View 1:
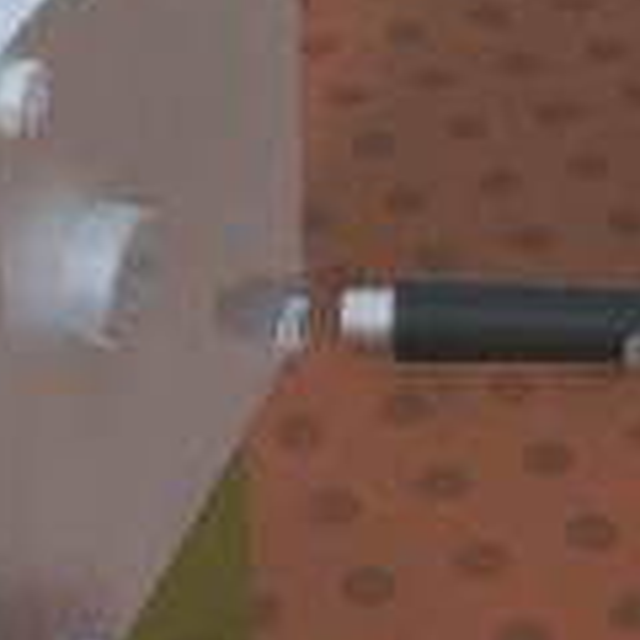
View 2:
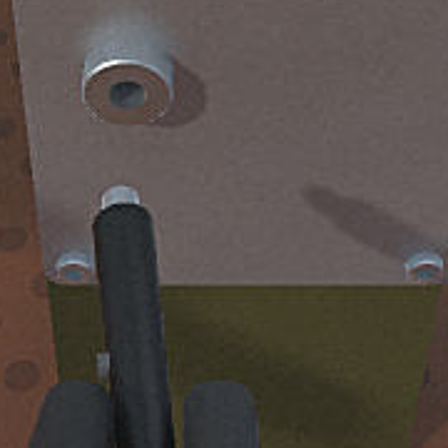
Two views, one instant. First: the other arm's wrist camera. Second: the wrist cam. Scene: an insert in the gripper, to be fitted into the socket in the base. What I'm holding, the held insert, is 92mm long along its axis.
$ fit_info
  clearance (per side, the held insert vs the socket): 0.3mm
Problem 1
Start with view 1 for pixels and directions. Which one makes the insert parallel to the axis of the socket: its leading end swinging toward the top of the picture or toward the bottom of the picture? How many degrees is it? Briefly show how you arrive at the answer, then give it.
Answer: Leading end at [347, 317]
20 mm back along its center line: [567, 323]
If it were straight, that would be at [562, 365]
The difference has a component of 41.9 px toward the top of the picture
At about 11.37 px/mm, that's 41.9 / 11.37 = 3.7 mm
Its rear end leans asin(3.7 / 20) = 11° that way, so its leading end points toward the bottom of the picture
Final answer: Up, 11 deg
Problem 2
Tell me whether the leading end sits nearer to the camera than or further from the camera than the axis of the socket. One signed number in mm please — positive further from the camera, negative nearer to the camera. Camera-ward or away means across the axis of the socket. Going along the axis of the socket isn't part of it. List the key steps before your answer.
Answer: View 1: leading end at [347, 317], socket at [137, 281]
View 2: leading end at [120, 199], socket at [127, 95]
Let g be the gap along the axis, d the offset away from view 1's camera, and s the offset downward in view 1
s ≈ -1.0 mm
In view 1 it looks 19.1 mm out along the axis: 0.94 g + 0.35 d = 19.1
In view 2 it looks 0.0 mm across the axis (right is positive): 0.8 d - 0.6 s = 0.0
Solving: g = 20.6 mm, d = -0.7 mm
Final answer: -0.7
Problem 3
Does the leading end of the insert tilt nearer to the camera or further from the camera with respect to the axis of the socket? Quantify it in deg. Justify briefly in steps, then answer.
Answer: If it were straight, the insert would be seen about 75° from end-on
It's seen about 75° from end-on
Its rear end leans 75 - 75 = 0°
Final answer: 0 deg
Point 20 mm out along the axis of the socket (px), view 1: [340, 327]
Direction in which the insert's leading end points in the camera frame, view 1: [-0.98, -0.02, 0.21]
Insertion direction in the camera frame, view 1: [-0.95, -0.20, 0.22]
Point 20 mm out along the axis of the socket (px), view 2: [120, 202]
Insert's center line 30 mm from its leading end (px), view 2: [139, 386]
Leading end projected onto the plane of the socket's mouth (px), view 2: [127, 89]
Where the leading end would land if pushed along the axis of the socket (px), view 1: [136, 270]
